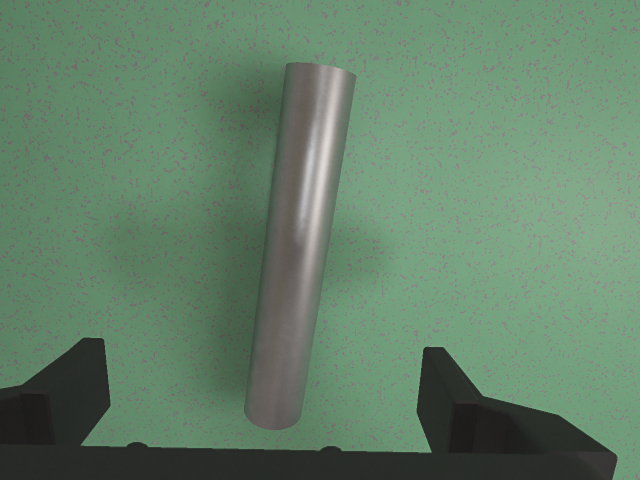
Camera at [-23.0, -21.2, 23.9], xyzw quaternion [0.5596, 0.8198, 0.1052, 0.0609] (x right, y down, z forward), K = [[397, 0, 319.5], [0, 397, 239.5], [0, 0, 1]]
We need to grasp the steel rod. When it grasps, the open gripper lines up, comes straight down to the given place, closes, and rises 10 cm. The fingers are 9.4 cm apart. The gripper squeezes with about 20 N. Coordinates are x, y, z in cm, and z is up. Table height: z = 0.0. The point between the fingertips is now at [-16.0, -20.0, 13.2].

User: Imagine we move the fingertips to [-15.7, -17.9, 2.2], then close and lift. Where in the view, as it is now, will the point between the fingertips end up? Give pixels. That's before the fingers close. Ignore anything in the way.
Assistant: [320, 283]

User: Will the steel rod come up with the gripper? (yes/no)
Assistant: no

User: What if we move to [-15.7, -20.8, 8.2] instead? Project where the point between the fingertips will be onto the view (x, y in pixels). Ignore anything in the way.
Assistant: [258, 309]

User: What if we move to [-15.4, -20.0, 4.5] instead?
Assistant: [281, 289]

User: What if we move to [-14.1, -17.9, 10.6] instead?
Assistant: [308, 397]
